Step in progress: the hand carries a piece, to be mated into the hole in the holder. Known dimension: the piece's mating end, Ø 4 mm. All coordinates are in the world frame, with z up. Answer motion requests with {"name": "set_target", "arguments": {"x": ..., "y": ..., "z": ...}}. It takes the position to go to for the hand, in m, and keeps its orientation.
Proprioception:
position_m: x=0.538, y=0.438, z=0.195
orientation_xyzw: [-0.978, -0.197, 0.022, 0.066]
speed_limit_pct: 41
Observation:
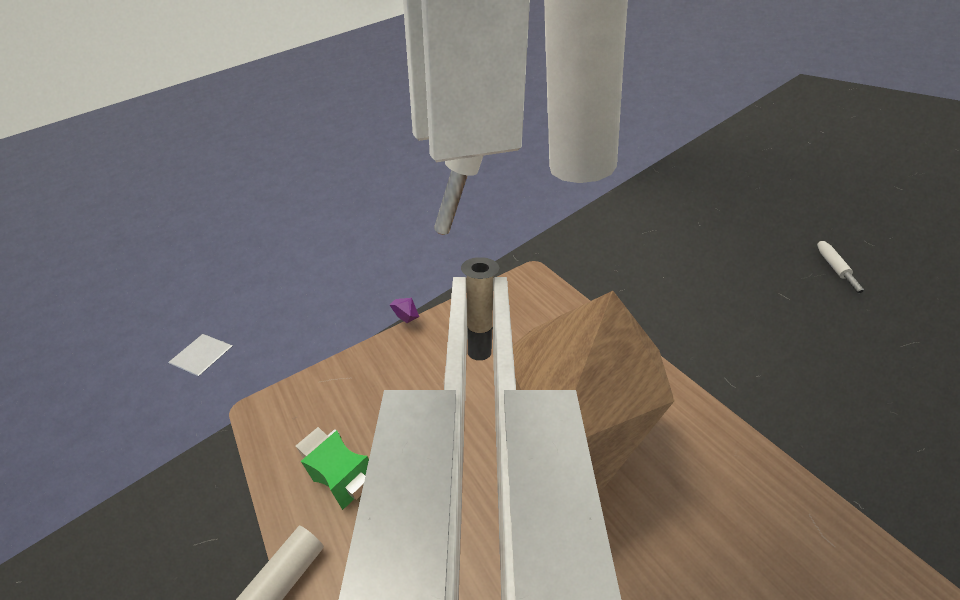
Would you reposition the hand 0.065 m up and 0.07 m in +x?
{"name": "set_target", "arguments": {"x": 0.608, "y": 0.438, "z": 0.260}}

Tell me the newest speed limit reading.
41%
